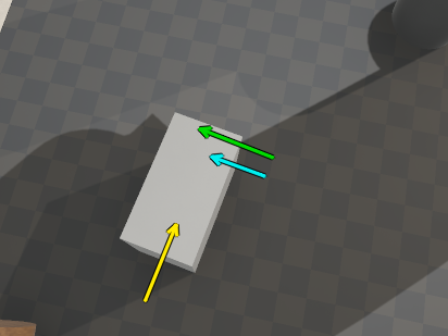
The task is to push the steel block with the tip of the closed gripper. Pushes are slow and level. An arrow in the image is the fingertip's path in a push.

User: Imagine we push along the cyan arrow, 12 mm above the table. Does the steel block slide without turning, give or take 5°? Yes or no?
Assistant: No
